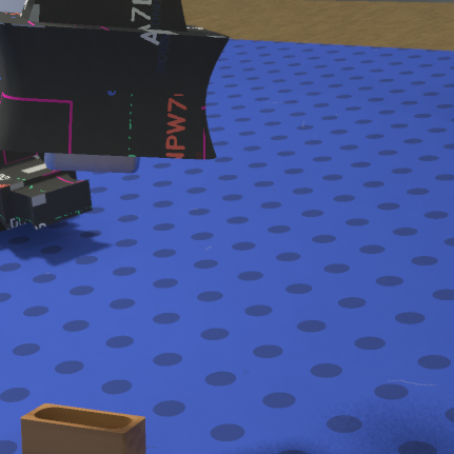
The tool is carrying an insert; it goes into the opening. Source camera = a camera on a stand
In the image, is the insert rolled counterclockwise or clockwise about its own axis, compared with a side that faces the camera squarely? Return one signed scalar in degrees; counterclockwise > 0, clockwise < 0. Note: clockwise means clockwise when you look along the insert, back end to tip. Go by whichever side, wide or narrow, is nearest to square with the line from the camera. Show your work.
Across its tip, its midline runs from (46, 167) to (135, 170)
Square to the camera, that would run from (46, 165) to (136, 172)
So it's rolled about 10° counterclockwise
Answer: 10

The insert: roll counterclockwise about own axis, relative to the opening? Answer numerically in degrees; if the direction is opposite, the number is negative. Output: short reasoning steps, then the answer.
Across its tip, its midline runs from (46, 167) to (135, 170)
Matched to the opening, that would run from (52, 162) to (132, 176)
So it's rolled about 36° counterclockwise
Answer: 36

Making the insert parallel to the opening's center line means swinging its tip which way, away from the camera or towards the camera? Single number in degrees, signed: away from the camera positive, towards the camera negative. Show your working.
If it were straight, the insert would be seen about 85° from end-on
It's seen about 79° from end-on
Its back end leans 85 - 79 = 6° towards the camera, so its tip points away from the camera
Answer: -6
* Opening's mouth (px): (82, 417)
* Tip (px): (91, 168)
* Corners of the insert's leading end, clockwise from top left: (45, 164), (132, 168), (138, 173), (48, 169)
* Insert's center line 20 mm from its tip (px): (97, 88)
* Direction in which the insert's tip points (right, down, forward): [-0.08, 0.94, 0.34]
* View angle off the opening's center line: 71 degrees
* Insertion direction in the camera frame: [0.02, 0.97, 0.23]
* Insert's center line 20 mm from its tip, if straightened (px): (89, 87)
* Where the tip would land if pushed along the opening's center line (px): (97, 415)
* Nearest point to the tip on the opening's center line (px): (76, 169)
